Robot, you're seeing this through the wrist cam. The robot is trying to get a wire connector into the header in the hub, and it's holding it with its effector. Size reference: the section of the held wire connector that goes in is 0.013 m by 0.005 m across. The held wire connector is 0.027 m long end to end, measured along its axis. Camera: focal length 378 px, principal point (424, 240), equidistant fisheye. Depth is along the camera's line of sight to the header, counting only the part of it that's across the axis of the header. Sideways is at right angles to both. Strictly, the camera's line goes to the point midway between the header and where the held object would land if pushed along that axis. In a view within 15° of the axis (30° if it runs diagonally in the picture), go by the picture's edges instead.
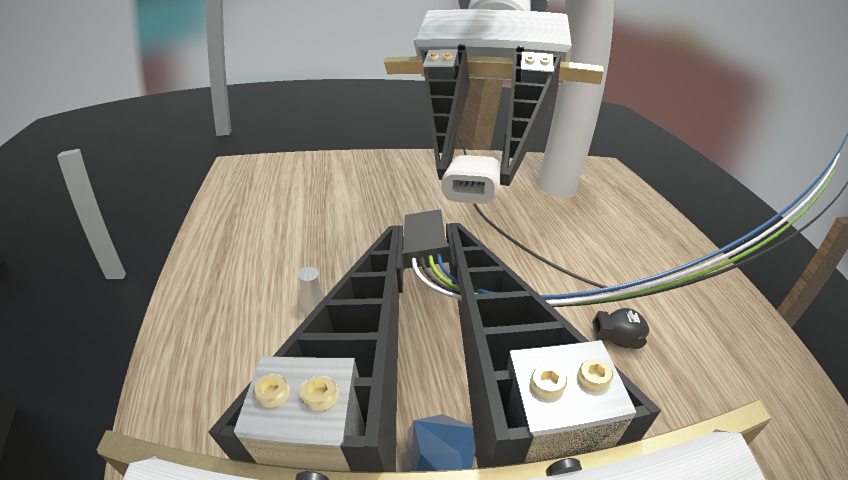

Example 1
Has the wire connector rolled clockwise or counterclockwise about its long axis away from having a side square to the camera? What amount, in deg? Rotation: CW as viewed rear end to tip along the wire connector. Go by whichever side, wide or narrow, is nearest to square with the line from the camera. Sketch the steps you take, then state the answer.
Across its tip, its midline runs from (406, 220) to (441, 214)
Square to the camera, that would run from (405, 218) to (442, 216)
So it's rolled about 7° counterclockwise
Final answer: 7° counterclockwise
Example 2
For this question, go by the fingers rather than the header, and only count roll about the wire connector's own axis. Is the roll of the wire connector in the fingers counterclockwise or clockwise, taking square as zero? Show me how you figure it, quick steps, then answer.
Across its tip, its midline runs from (406, 220) to (441, 214)
Square in the fingers, that would run from (405, 218) to (442, 217)
So it's rolled about 7° counterclockwise
Final answer: counterclockwise
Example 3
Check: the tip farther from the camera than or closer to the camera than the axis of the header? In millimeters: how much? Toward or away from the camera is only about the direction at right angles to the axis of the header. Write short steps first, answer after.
Tip at (424, 217), header at (468, 187)
Gap along the axis ≈ 29.4 mm
Pushed straight in, it lands at (441, 187)
Its miss has a component of 11.9 px farther from the camera
Scale that way ≈ 2.15 px/mm
Offset = 11.9 / 2.15 = 5.5 mm
Final answer: 5.5 mm farther
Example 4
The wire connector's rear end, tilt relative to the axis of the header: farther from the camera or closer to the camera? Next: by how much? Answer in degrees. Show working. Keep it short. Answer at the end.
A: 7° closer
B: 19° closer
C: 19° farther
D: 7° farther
Tip at (424, 217)
20 mm back along its center line: (425, 246)
If it were straight, that would be at (407, 246)
The difference has a component of 5.9 px closer to the camera
At about 2.62 px/mm, that's 5.9 / 2.62 = 2.3 mm
Its rear end leans asin(2.3 / 20) = 7° that way, so its tip points farther from the camera
Final answer: A
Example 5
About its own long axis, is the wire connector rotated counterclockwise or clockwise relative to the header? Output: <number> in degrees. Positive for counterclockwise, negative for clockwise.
7
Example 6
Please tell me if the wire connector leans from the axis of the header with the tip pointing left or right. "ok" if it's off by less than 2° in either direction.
left
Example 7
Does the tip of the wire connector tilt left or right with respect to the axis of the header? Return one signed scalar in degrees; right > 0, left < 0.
-15
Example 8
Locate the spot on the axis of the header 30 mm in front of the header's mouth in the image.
(455, 219)
